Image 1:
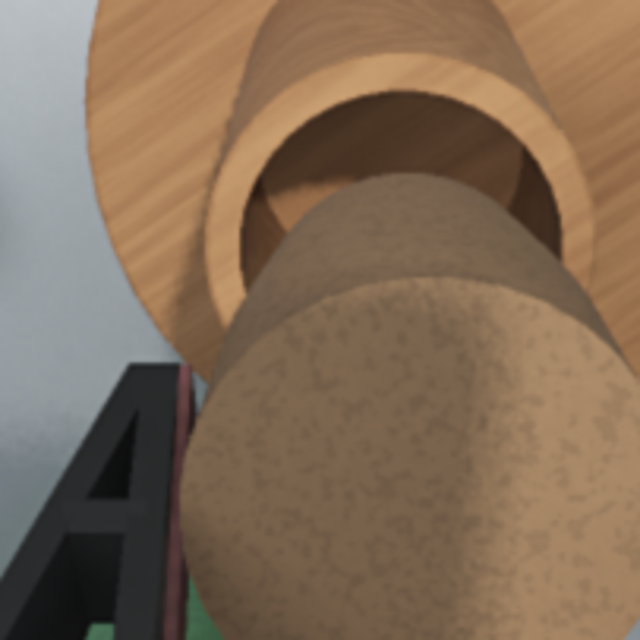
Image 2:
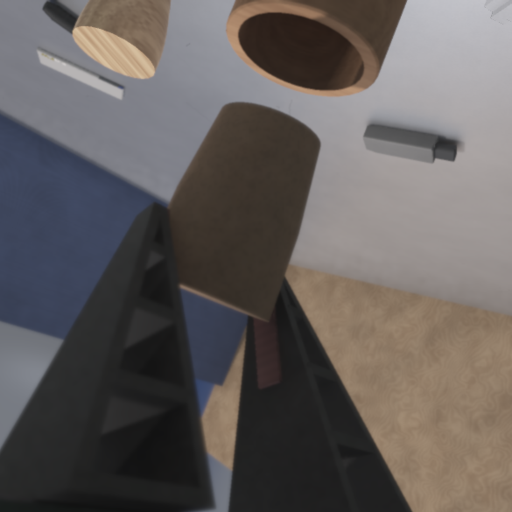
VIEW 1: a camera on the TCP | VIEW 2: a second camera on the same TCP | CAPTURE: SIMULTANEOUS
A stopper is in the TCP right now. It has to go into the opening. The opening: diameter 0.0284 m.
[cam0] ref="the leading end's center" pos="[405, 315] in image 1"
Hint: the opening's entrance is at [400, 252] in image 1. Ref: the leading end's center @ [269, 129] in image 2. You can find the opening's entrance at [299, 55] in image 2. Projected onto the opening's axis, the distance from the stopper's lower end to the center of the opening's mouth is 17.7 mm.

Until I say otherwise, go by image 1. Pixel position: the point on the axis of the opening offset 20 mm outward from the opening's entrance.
[408, 325]

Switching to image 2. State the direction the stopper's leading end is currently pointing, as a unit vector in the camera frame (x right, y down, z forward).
[0.38, -0.92, 0.07]

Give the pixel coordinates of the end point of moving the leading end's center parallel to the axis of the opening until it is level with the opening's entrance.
[299, 55]

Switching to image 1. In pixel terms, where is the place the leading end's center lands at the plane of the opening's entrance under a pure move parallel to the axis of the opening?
[399, 251]

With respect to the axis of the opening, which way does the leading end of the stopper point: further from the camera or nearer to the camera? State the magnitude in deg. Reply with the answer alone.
further, 0.3°

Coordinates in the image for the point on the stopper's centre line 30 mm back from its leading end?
[421, 462]

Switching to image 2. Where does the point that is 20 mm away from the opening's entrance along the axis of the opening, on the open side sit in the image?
[265, 139]
